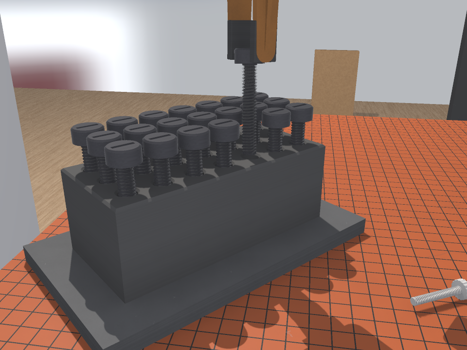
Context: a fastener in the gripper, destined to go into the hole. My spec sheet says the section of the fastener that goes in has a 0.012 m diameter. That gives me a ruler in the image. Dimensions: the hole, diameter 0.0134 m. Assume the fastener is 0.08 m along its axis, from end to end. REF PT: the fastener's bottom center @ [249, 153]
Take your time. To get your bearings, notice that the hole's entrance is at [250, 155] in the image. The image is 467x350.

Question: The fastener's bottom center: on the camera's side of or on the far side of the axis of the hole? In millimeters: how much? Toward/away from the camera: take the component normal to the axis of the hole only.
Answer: Hard to tell from this view: probably between 5.0 mm to the camera's side and 5.0 mm to the far side. I'd look again from closer, or from another side.

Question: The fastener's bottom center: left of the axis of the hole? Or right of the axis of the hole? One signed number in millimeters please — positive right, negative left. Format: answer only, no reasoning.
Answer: -1.1

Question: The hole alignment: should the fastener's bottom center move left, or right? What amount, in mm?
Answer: 1.1 mm right

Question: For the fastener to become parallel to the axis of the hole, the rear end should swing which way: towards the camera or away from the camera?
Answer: Towards

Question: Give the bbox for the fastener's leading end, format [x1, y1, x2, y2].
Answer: [241, 152, 256, 155]

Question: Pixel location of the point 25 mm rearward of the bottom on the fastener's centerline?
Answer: [249, 121]

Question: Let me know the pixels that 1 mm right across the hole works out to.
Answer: 1.3

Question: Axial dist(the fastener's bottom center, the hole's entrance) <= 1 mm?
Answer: Yes

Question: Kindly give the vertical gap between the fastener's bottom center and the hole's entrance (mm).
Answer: 0.8

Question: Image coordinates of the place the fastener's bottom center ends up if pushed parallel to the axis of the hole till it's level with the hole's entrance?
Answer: [249, 154]

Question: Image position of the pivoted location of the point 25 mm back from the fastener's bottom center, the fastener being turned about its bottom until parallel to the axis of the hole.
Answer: [249, 122]

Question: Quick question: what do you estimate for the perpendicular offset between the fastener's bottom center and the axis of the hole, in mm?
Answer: 3.1
